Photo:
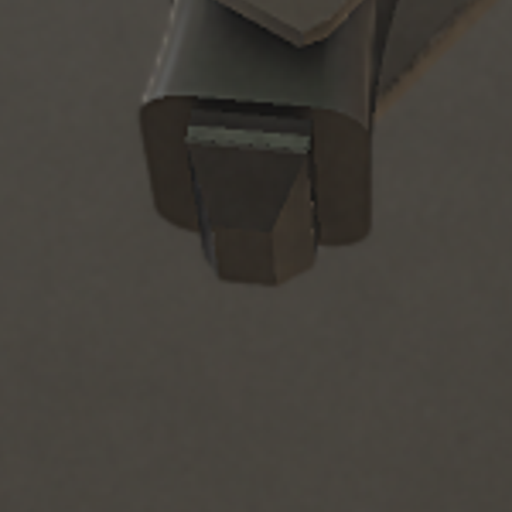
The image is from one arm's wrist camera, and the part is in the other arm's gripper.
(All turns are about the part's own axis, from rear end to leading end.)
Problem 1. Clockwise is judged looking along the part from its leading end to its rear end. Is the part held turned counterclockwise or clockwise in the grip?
counterclockwise
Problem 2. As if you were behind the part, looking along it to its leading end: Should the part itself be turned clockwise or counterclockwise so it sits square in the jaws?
counterclockwise
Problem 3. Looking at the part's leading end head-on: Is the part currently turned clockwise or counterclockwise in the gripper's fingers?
counterclockwise
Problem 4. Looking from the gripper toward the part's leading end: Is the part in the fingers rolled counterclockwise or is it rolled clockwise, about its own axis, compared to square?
clockwise
